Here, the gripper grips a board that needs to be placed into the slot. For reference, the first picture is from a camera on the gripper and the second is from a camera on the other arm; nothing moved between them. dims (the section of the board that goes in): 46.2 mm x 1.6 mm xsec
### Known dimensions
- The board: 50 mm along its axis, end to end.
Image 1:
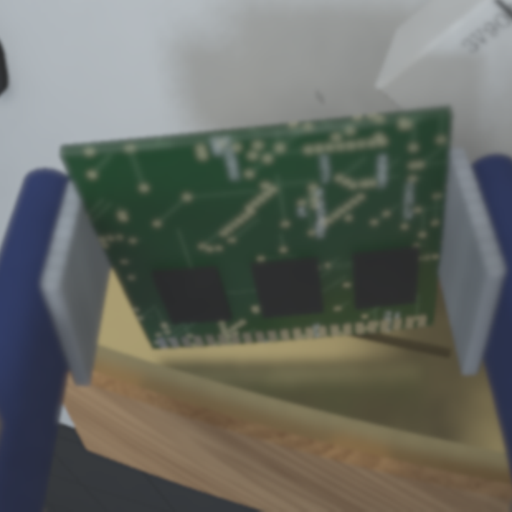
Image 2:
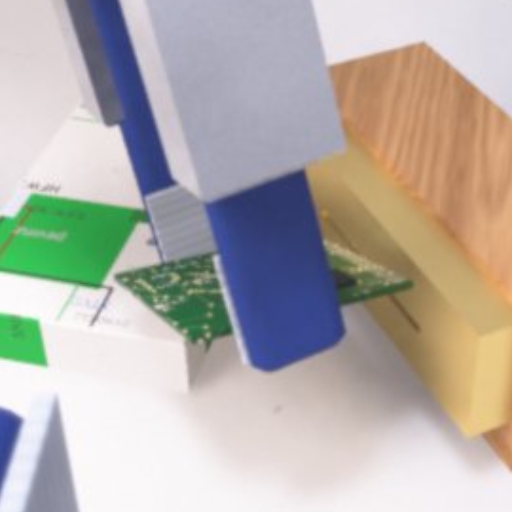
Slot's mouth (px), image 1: x=317, y=323
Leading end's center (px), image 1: x=291, y=336
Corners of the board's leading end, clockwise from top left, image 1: x=155, y=341, x=429, y=318, x=431, y=326, x=154, y=350
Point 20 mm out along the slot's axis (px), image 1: x=316, y=248
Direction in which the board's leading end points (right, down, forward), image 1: [0.13, 0.74, 0.66]
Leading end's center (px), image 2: x=357, y=257
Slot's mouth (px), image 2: x=368, y=268
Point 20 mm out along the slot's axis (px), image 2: x=289, y=293
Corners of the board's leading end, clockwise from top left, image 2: x=310, y=230, x=412, y=280, x=412, y=287, x=310, y=237
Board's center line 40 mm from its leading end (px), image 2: x=192, y=296
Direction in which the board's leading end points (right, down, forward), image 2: [0.89, -0.20, 0.42]
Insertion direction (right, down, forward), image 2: [0.90, -0.28, 0.33]
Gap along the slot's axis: 4 mm
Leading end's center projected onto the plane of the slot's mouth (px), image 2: x=374, y=252
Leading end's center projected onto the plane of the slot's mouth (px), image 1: x=292, y=350
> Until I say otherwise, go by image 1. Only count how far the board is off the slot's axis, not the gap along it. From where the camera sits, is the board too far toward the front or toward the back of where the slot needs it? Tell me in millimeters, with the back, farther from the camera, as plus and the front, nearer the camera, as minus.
-5 mm
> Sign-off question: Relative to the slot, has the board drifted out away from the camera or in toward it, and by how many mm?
In toward the camera, 5 mm
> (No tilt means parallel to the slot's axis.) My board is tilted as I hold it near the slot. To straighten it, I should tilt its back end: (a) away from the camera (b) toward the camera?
a
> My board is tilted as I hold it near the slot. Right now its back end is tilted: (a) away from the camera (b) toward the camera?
b
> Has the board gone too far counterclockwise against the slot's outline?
Yes
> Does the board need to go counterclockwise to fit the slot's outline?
No
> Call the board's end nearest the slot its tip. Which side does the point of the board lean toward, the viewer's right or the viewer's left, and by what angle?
The viewer's right, 3°
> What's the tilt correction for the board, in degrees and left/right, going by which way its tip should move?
3° left
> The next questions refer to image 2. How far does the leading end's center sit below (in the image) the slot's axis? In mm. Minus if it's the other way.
-3
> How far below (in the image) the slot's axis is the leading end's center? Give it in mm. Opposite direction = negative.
-3
